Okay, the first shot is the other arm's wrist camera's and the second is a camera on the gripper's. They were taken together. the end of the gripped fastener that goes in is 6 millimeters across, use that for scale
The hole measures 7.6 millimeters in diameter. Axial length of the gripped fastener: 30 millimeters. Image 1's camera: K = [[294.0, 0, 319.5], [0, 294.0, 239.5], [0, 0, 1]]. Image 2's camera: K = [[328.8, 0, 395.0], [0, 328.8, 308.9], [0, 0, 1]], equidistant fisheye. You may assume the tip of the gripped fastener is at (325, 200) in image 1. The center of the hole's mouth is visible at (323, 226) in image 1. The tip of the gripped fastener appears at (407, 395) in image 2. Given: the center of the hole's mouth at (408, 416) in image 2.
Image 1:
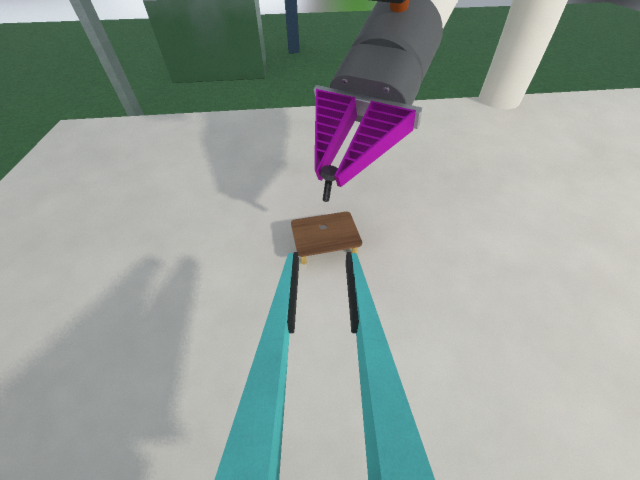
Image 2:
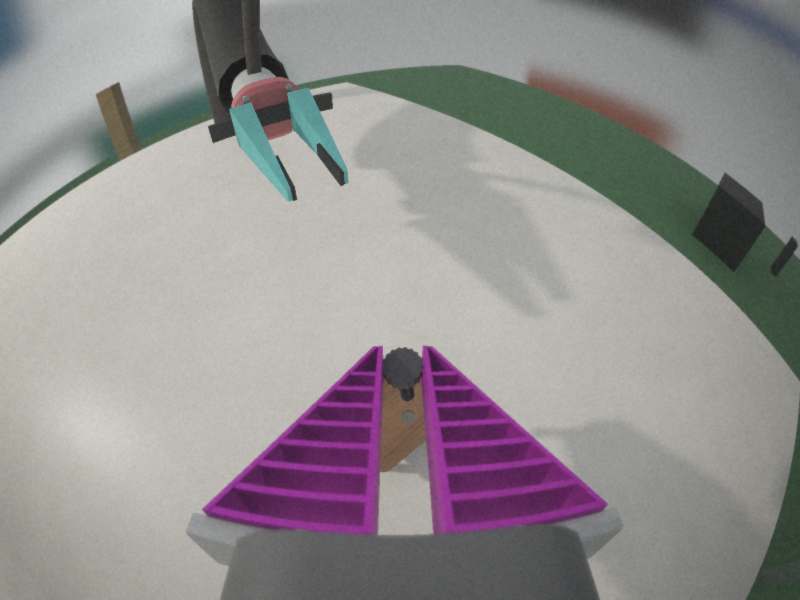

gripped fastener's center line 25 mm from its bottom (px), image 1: (329, 175)
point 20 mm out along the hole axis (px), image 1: (323, 210)
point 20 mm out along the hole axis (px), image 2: (410, 401)
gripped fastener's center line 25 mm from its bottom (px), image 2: (403, 370)
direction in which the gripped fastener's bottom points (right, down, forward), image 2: [0.09, 0.57, 0.81]
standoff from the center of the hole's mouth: 31.0 mm
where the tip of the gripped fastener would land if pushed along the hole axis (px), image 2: (405, 419)
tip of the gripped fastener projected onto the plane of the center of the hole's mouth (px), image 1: (325, 225)

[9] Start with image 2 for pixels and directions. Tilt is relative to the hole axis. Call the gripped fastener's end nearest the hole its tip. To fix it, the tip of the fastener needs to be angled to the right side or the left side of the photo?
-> It needs to be angled to the left side.

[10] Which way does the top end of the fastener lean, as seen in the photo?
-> Left

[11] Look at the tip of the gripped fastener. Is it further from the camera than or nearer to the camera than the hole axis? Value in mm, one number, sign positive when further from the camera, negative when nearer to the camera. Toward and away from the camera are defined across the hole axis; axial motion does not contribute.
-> -1.8

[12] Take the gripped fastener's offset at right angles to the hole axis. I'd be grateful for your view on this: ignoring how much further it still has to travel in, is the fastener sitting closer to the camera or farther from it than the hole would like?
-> closer

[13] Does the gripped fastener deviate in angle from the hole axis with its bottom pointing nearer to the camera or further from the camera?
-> further
